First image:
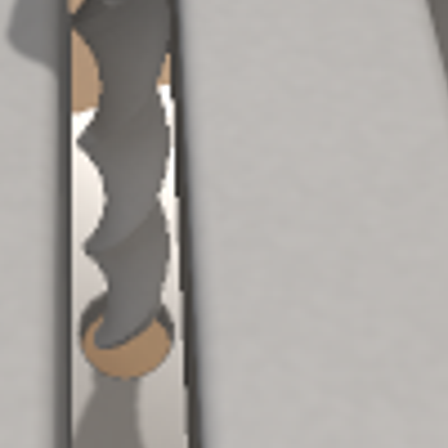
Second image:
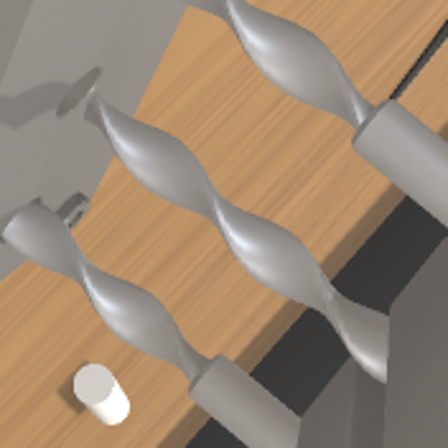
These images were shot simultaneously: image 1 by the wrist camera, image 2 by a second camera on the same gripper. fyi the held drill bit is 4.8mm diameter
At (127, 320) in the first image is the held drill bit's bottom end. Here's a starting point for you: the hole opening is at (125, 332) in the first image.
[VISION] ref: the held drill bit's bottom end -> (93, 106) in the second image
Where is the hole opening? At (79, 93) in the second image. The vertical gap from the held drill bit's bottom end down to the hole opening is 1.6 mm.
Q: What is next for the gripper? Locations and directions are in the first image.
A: It's lined up and straight, so push it straight in.
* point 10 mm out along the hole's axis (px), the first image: (124, 255)
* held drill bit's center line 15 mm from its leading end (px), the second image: (231, 221)
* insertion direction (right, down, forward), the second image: [-0.77, -0.63, 0.06]
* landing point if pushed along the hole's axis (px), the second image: (78, 94)
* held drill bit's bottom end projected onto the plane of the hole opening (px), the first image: (128, 332)
